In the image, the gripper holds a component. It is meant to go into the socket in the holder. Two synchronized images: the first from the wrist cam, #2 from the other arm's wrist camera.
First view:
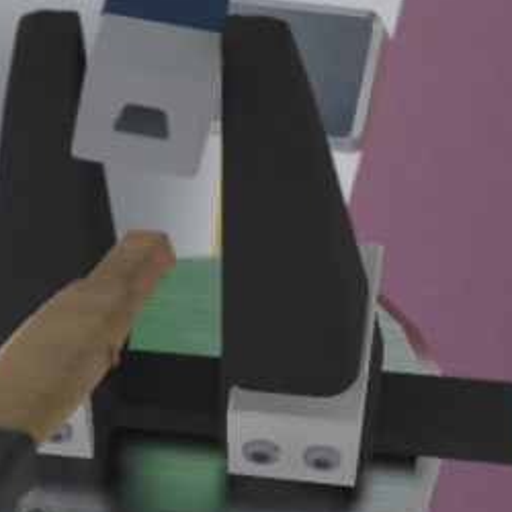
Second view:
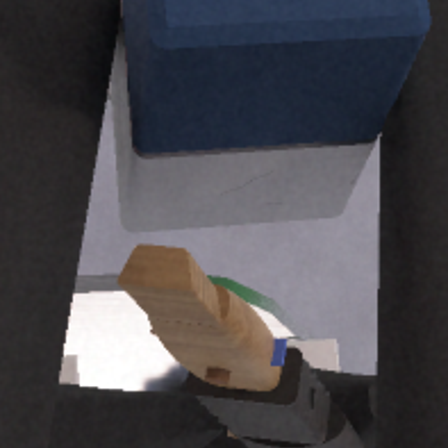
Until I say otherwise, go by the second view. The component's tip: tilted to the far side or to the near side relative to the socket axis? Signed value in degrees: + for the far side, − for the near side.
-7

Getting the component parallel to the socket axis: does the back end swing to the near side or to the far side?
near side

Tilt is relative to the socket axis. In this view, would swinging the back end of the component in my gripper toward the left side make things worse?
No

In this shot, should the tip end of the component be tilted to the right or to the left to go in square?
It should be tilted to the right.

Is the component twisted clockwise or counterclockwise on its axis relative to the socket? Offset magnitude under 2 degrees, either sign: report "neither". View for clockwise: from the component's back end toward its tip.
counterclockwise

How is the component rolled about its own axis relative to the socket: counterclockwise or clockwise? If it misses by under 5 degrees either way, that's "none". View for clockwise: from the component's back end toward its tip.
counterclockwise

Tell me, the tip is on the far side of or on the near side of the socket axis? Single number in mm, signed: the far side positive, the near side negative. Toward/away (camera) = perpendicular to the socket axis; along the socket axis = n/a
-1
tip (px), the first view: [148, 244]
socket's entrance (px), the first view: [143, 121]
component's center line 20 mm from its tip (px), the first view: [65, 345]
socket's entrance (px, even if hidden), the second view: [226, 139]
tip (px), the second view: [157, 266]
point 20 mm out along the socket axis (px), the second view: [197, 244]
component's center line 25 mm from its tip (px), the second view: [219, 341]
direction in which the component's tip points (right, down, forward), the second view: [-0.10, -0.45, -0.89]
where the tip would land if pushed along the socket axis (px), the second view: [183, 151]
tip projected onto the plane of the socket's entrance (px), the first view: [167, 131]
